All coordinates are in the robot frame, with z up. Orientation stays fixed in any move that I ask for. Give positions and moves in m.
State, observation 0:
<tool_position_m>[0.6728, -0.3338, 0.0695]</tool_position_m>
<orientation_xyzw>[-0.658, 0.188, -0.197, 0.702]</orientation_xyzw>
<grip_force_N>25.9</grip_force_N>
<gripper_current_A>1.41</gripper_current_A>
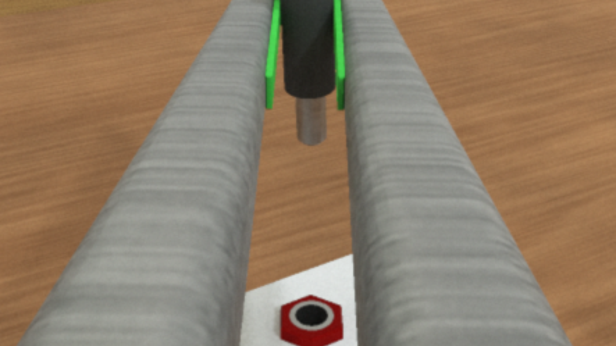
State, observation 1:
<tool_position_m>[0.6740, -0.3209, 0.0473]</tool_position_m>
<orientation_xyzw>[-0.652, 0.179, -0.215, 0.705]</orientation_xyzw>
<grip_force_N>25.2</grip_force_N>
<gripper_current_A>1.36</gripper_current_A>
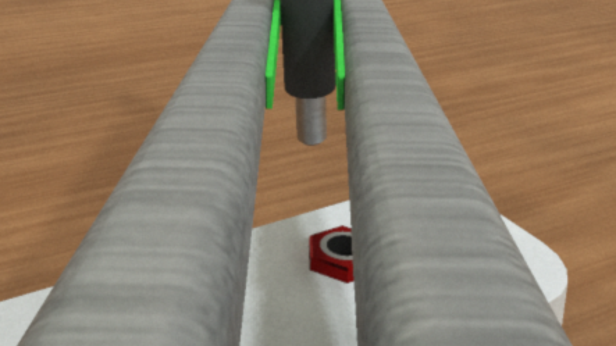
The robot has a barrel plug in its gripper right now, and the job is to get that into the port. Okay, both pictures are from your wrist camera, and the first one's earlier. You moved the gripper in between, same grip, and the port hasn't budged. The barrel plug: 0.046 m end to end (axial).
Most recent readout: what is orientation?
[-0.652, 0.179, -0.215, 0.705]
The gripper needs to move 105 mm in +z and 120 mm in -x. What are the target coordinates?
[0.5540, -0.3209, 0.1523]
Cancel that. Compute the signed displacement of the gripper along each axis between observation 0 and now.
[0.0012, 0.0129, -0.0222]
